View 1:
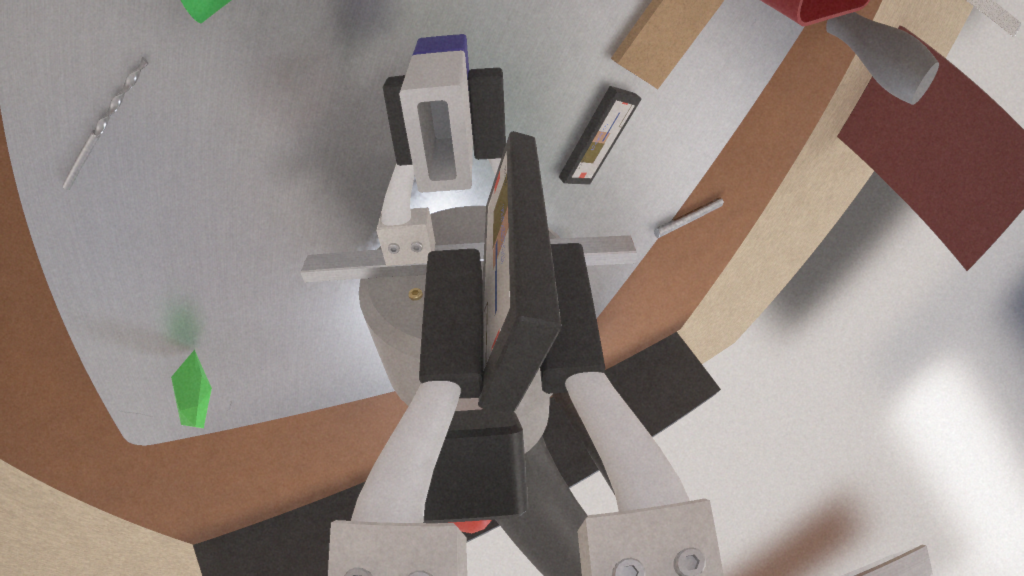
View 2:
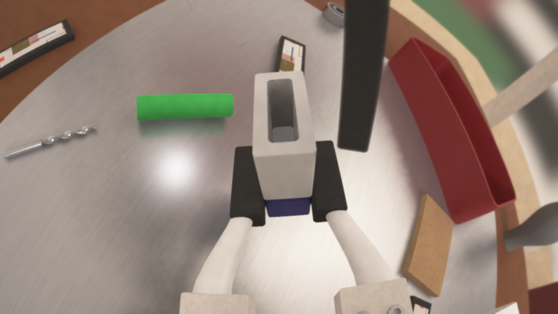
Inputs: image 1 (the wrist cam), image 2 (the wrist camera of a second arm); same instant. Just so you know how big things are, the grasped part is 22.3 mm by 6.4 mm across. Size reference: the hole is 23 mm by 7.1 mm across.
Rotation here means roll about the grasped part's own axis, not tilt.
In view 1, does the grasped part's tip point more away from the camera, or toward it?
Away
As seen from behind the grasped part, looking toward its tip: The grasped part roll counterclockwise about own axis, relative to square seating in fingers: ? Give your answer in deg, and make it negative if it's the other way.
-19
